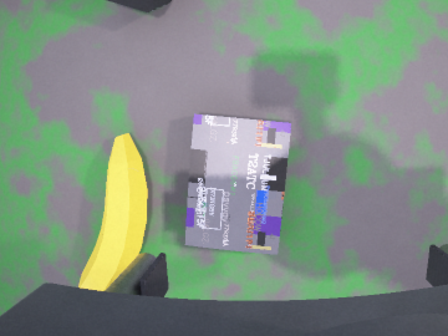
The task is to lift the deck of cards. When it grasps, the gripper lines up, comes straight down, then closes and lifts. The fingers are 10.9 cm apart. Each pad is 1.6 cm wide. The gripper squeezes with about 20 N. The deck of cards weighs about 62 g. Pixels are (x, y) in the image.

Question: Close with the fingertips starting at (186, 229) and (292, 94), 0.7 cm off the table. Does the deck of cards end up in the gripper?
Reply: No
